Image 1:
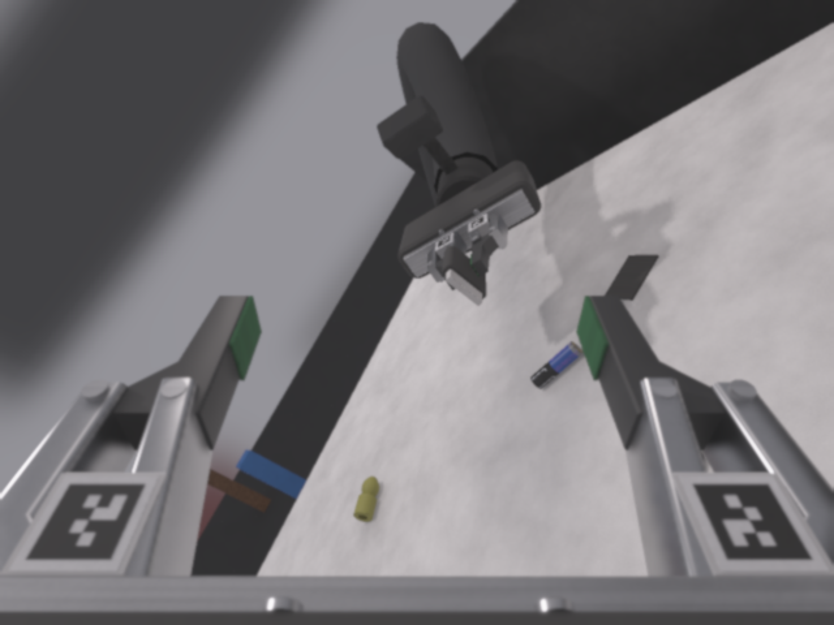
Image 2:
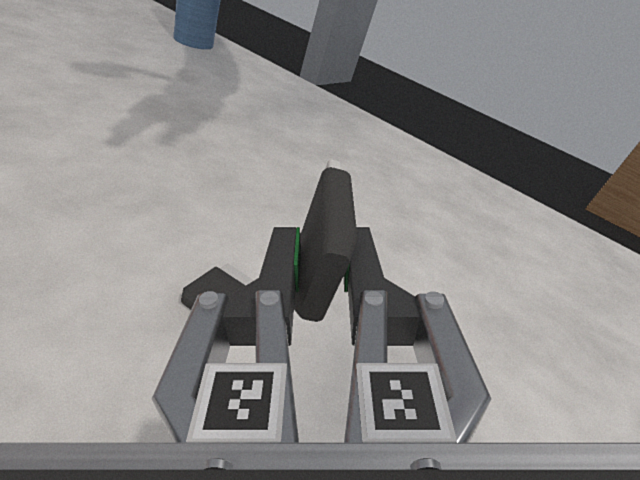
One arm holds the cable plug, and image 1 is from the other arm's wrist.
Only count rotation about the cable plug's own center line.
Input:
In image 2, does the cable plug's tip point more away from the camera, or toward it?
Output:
Away
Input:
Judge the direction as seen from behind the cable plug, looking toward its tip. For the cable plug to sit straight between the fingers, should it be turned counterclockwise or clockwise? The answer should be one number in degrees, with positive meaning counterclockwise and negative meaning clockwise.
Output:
+17
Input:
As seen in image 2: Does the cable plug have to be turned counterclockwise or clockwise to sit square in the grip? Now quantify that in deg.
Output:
17° counterclockwise
